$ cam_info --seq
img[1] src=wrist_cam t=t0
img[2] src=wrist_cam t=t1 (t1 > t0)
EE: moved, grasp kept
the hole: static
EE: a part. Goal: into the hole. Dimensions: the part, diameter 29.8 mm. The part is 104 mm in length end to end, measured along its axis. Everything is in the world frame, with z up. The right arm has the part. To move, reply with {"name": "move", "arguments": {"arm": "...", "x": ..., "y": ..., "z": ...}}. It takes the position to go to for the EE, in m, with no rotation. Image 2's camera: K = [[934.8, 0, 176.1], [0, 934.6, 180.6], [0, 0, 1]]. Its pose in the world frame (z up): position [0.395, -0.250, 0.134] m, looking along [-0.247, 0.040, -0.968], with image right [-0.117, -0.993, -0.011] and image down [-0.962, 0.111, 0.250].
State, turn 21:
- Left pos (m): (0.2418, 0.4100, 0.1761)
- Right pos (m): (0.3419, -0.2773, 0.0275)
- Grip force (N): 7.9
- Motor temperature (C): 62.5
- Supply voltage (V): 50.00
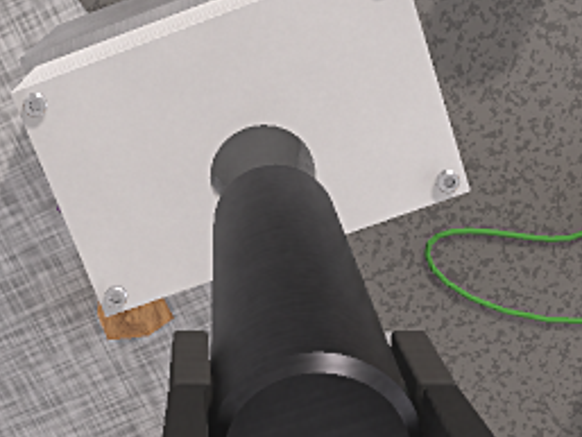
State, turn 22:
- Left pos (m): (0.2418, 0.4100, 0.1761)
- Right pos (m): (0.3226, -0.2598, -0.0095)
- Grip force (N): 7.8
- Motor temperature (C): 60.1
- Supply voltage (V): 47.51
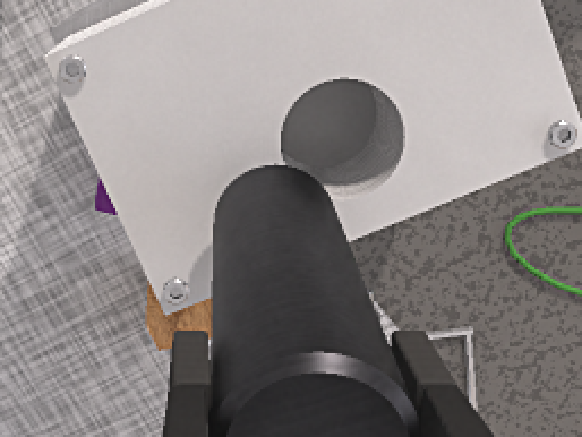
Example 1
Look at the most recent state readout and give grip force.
7.8 N
